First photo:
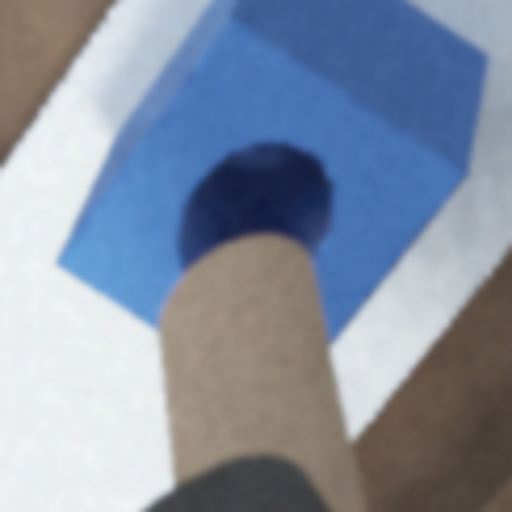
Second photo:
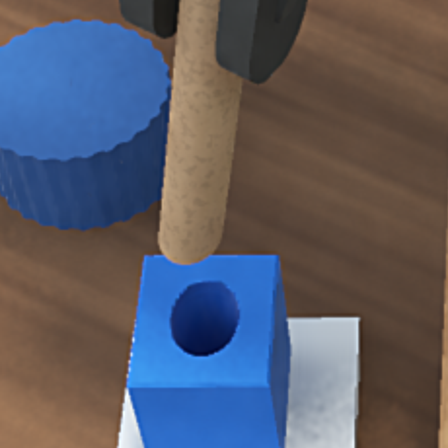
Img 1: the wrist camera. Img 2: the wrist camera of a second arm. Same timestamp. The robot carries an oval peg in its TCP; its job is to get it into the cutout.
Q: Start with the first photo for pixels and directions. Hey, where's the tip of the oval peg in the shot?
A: (235, 305)
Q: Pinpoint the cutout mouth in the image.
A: (255, 223)
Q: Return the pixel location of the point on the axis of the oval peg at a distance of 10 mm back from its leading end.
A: (248, 389)
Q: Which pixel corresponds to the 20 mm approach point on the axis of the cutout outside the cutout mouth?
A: (208, 365)
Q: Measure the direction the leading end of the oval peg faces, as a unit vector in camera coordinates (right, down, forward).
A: [0.00, -0.43, 0.90]
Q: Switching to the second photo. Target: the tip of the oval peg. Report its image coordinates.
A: (191, 234)
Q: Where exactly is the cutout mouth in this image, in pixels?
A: (204, 317)
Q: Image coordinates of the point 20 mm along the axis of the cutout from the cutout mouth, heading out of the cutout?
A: (184, 216)
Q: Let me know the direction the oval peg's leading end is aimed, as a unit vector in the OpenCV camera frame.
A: [-0.20, 0.65, 0.74]
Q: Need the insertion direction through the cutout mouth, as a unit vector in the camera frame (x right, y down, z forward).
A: [0.00, 0.59, 0.81]
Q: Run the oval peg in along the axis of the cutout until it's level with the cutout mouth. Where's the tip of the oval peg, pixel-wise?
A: (205, 307)
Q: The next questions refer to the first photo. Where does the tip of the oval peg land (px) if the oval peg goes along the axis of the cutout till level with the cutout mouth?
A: (268, 204)
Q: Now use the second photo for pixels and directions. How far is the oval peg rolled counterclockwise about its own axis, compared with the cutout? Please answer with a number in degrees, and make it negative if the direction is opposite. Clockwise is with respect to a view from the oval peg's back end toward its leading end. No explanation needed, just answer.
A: -13
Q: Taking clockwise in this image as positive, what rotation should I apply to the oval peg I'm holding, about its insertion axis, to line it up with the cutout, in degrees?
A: -13°
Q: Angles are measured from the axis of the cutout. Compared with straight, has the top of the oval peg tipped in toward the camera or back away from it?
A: It has tipped 2 degrees back away from the camera.
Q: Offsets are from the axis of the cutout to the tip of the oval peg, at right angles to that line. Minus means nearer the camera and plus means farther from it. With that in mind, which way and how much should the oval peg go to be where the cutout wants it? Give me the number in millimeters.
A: -1.6 mm
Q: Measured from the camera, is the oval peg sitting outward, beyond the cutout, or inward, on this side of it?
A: Outward
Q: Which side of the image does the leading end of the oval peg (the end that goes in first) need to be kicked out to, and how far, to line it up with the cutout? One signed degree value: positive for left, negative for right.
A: -12°
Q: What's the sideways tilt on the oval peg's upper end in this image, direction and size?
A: Right, 12°
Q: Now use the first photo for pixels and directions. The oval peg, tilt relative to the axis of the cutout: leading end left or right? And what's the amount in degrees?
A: Left, 12 degrees
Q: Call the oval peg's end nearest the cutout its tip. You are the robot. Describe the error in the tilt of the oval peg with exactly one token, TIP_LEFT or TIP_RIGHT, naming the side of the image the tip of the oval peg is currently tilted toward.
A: TIP_LEFT
